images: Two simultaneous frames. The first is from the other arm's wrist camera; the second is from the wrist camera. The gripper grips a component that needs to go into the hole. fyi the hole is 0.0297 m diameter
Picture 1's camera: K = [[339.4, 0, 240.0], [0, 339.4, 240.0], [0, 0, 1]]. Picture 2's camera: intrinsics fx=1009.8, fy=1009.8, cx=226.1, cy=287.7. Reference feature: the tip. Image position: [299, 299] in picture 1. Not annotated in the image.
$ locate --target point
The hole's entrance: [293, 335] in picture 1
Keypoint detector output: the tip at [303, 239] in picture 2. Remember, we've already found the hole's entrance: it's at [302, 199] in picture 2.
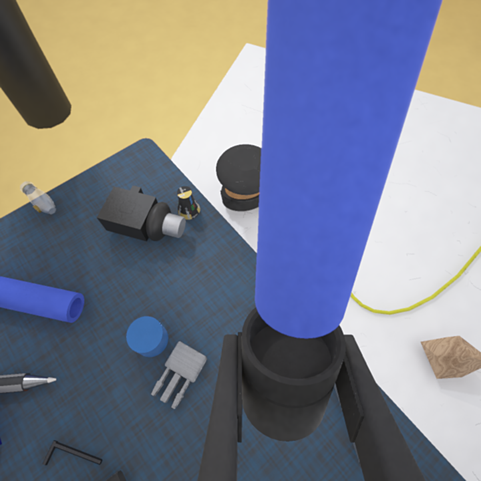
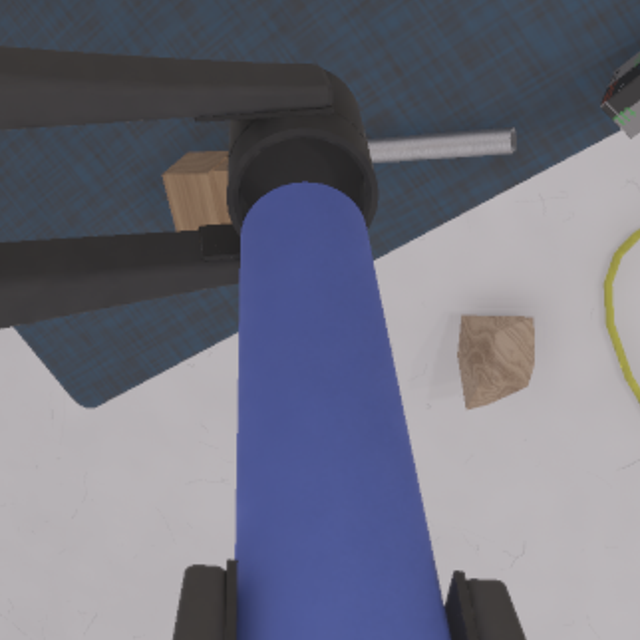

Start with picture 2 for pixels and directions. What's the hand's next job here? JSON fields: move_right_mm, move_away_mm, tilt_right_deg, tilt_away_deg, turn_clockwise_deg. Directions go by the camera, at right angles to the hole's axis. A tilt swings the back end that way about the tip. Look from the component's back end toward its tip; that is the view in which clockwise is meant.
{"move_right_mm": 0.5, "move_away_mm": 0.0, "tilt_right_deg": 0, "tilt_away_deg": 0, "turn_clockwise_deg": 0}

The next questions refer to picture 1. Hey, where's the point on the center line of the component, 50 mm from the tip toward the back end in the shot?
[326, 142]

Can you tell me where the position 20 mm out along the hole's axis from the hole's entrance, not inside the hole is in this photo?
[299, 296]

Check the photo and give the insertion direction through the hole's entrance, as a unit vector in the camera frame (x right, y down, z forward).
[0.00, 0.77, 0.64]

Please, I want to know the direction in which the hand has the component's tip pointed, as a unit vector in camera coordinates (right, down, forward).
[0.00, 0.77, 0.64]

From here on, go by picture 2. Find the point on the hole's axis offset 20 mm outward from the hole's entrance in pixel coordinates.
[306, 241]

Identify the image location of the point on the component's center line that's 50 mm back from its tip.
[316, 379]

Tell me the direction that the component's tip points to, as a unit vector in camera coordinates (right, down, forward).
[0.02, -0.53, 0.85]

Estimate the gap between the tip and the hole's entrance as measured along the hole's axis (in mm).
19.2 mm

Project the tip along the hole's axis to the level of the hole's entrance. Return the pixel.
[299, 199]

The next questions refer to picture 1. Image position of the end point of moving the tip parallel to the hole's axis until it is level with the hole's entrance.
[293, 337]
